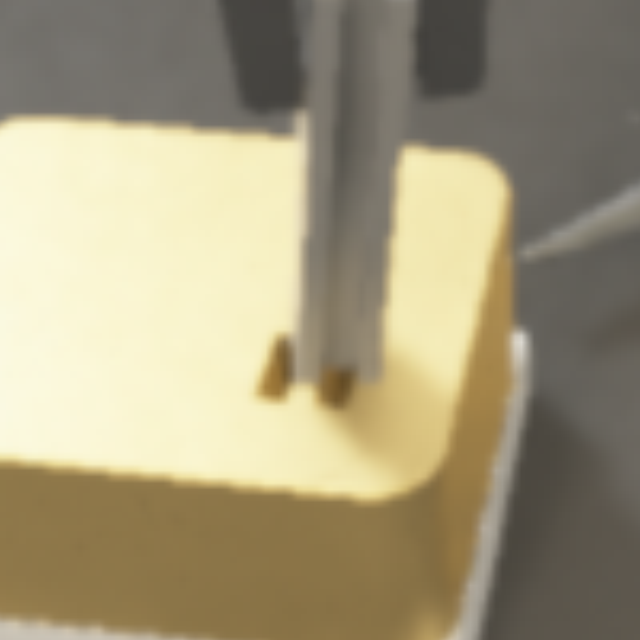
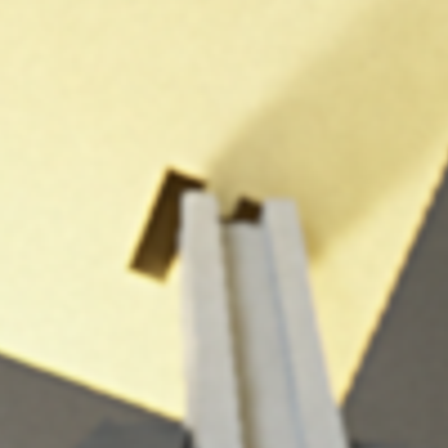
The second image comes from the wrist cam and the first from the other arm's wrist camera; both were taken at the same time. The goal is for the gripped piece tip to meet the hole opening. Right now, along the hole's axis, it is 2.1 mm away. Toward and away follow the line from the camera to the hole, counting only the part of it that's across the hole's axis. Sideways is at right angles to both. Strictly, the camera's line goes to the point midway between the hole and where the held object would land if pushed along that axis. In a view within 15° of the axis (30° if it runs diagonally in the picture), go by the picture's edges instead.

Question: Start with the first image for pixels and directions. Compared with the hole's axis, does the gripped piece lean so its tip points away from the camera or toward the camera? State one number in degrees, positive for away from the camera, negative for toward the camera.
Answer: 3
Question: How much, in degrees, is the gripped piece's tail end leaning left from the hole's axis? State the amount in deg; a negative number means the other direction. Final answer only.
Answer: -8
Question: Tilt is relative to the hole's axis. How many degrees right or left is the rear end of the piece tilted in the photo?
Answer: 8° right.
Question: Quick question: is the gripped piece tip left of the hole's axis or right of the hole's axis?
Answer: right
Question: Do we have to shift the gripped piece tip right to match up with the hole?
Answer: no
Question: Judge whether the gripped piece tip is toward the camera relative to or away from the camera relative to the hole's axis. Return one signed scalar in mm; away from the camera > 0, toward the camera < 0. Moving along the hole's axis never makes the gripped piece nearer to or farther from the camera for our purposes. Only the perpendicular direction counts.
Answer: 0.3
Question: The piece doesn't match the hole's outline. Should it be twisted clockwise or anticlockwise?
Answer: clockwise
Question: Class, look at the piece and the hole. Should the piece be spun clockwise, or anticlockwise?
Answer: clockwise
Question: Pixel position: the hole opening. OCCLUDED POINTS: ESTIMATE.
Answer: (309, 369)
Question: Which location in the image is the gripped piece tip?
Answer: (335, 352)
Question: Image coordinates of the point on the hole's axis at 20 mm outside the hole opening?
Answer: (292, 255)
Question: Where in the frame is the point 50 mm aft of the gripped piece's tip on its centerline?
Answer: (355, 47)
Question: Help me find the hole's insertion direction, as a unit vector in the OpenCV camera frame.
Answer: [0.03, 0.66, 0.75]
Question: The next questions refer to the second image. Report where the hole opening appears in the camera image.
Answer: (202, 240)
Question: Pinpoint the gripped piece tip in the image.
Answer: (236, 246)
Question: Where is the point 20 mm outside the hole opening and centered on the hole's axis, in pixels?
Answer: (179, 304)
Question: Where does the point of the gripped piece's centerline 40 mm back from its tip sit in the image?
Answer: (257, 420)
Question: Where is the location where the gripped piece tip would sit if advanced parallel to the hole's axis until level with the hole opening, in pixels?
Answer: (238, 240)
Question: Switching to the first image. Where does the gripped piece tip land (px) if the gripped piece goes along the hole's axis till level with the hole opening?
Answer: (337, 364)
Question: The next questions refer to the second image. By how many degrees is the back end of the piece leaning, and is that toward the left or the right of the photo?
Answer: 8°, toward the right.
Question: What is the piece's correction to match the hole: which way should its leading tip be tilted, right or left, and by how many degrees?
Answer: Right, 8 degrees
